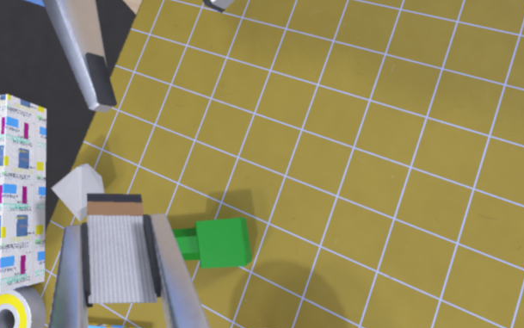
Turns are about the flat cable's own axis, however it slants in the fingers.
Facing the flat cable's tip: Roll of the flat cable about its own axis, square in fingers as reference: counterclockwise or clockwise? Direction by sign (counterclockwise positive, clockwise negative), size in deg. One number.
11
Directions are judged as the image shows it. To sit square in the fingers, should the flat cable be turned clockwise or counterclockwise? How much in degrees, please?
counterclockwise, 11 degrees
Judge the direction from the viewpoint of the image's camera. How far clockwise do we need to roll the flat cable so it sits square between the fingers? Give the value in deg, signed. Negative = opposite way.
-11
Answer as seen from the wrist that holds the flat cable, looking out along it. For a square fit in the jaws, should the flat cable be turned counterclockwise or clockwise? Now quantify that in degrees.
counterclockwise, 11 degrees
